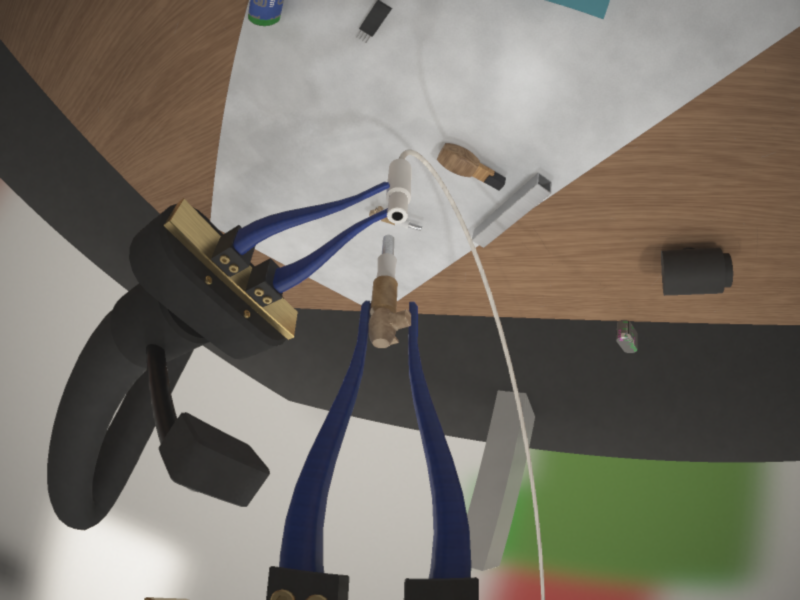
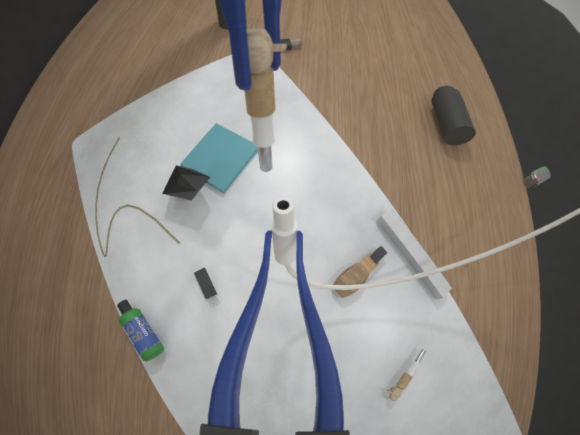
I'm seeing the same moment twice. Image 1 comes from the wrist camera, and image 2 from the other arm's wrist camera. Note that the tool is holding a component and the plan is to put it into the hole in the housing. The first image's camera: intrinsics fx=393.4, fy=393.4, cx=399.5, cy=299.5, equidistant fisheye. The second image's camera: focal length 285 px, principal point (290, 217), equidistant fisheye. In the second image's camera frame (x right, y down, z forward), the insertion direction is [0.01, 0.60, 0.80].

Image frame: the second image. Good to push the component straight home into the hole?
Not yet. Shift the component 5.9 mm right. Then push it straight in.
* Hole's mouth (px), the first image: (397, 216)
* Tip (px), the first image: (388, 238)
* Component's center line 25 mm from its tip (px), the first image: (385, 281)
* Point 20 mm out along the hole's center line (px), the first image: (395, 243)
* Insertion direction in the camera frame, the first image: [0.03, -0.76, 0.65]
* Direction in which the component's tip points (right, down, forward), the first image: [0.03, -0.76, 0.65]
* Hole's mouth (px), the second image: (283, 205)
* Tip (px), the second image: (266, 167)
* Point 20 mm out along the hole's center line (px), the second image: (281, 172)
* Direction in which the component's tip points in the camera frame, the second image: [0.01, 0.60, 0.80]
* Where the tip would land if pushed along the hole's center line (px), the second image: (270, 205)
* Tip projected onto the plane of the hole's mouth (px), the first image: (391, 207)
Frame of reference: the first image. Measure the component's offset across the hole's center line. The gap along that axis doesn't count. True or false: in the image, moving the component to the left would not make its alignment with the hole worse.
False
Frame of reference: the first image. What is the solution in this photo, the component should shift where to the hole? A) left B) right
B
